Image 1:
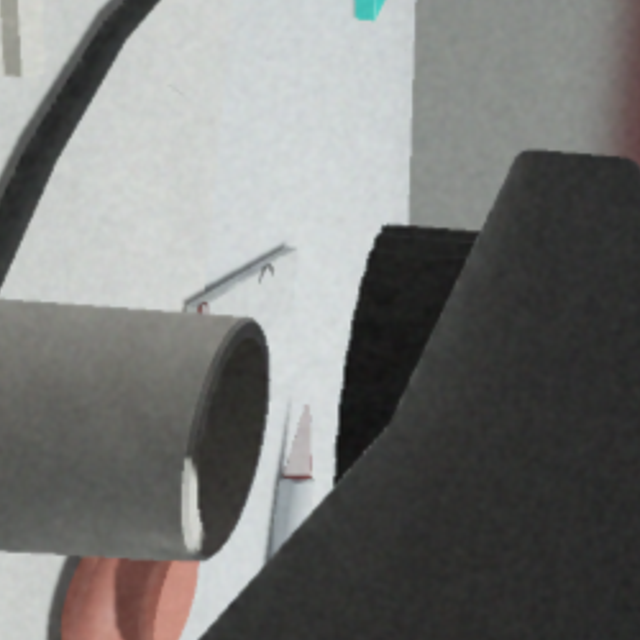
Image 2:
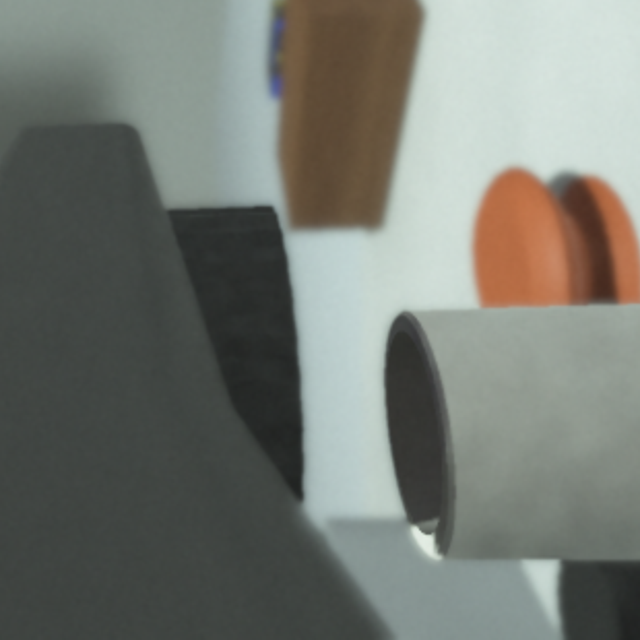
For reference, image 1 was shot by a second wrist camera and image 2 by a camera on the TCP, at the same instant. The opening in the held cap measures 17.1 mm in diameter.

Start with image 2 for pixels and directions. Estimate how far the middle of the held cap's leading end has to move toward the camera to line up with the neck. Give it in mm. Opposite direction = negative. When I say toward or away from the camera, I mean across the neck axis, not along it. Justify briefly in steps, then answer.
Image 2: leading end at (280, 362), neck at (411, 429)
Image 1: leading end at (370, 379), neck at (235, 433)
Let g be the gap along the axis, d the offset away from image 2's camera, and s the offset downward in image 2
s ≈ -4.4 mm
In image 2 it looks 8.1 mm out along the axis: 0.97 g + 0.24 d + 0.01 s = 8.1
In image 1 it looks -4.2 mm across the axis (down is positive): -0.71 d + 0.7 s = -4.2
Solving: g = 8.0 mm, d = 1.6 mm
=> 1.6

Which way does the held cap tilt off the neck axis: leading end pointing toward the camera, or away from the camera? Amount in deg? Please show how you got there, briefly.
If it were straight, the held cap would be seen about 84° from end-on
It's seen about 84° from end-on
Its tail end leans 84 - 84 = 0°
=> 0°

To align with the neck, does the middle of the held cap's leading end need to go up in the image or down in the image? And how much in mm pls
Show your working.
Leading end at (280, 362), neck at (411, 429)
Gap along the axis ≈ 8.0 mm
Pushed straight on, it lands at (397, 360)
Its miss has a component of 69.2 px up in the image
Scale that way ≈ 15.68 px/mm
Offset = 69.2 / 15.68 = 4.4 mm
=> Down, 4.4 mm
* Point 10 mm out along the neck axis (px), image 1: (388, 443)
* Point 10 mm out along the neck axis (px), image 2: (257, 431)
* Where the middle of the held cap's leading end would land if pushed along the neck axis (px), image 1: (256, 371)

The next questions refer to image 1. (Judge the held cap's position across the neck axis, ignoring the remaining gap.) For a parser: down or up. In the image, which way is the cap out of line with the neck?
up

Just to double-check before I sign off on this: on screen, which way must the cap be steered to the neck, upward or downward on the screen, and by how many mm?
Downward, 4.2 mm

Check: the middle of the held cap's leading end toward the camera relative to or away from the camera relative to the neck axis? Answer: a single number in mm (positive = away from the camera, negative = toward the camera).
2.2

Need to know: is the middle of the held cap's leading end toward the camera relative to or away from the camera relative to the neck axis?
Away
